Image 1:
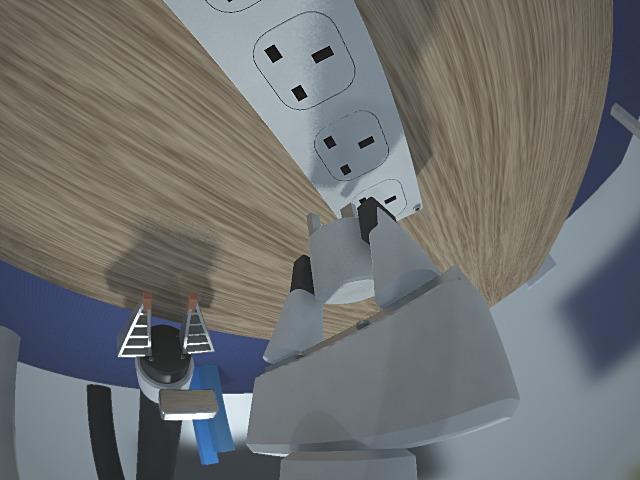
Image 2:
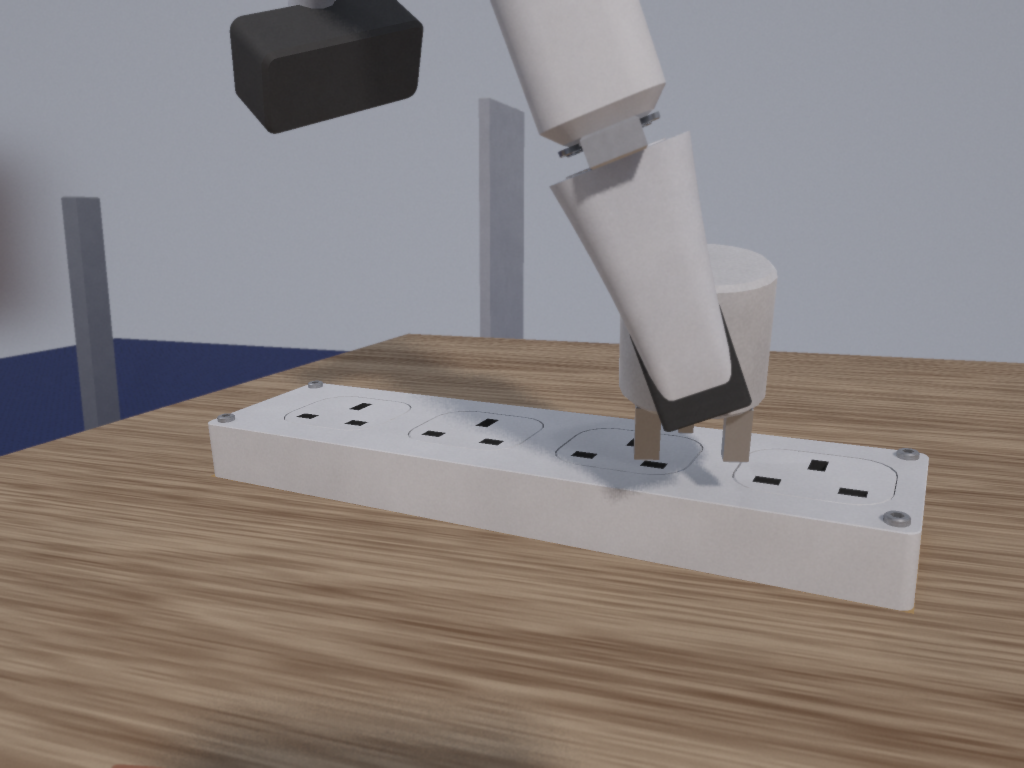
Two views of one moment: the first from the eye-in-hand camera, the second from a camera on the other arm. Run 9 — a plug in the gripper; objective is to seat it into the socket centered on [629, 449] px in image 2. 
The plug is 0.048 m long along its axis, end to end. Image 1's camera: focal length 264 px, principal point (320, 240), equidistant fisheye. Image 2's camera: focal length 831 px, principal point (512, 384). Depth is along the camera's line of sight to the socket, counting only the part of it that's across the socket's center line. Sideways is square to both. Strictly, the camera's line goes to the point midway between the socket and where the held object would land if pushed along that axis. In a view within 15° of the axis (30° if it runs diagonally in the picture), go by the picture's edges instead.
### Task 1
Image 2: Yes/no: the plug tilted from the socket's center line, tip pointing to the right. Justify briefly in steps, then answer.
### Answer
Tip at (686, 440)
10 mm back along its center line: (688, 406)
If it were straight, that would be at (687, 404)
The difference has a component of 1.1 px to the right
At about 3.93 px/mm, that's 1.1 / 3.93 = 0.3 mm
Its rear end leans asin(0.3 / 10) = 2° that way, so its tip points to the left
So: No
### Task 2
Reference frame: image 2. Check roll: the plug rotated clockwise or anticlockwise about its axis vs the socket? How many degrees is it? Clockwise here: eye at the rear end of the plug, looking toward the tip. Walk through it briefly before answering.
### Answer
Across its tip, its midline runs from (632, 439) to (741, 441)
Matched to the socket, that would run from (635, 430) to (740, 451)
So it's rolled about 21° anticlockwise
So: Anticlockwise, 21 degrees
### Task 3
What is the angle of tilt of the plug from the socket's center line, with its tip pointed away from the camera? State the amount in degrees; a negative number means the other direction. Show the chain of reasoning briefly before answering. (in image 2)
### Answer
If it were straight, the plug would be seen about 71° from end-on
It's seen about 62° from end-on
Its rear end leans 71 - 62 = 9° nearer to the camera, so its tip points further from the camera
So: +9
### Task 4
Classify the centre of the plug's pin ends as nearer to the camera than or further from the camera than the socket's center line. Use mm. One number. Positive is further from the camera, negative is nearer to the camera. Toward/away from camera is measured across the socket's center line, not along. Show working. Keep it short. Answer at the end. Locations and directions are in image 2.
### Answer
Image 2: tip at (686, 440), socket at (629, 449)
Image 1: tip at (337, 213), socket at (353, 148)
Let g be the gap along the axis, d the offset away from image 2's camera, and s the offset to the right in image 2
s ≈ 16.1 mm
In image 2 it looks 2.6 mm out along the axis: 0.94 g + 0.34 d - 0.01 s = 2.6
In image 1 it looks -26.4 mm across the axis (right is positive): 0.97 d + 0.25 s = -26.4
Solving: g = 14.3 mm, d = -31.4 mm
So: -31.4
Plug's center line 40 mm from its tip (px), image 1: (350, 277)
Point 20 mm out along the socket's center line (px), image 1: (367, 171)
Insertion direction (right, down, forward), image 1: [-0.23, -0.78, 0.58]
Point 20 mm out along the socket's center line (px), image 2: (629, 386)
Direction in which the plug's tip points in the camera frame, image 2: [0.03, 0.91, 0.41]
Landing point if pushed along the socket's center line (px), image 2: (685, 490)
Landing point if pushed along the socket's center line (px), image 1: (331, 196)
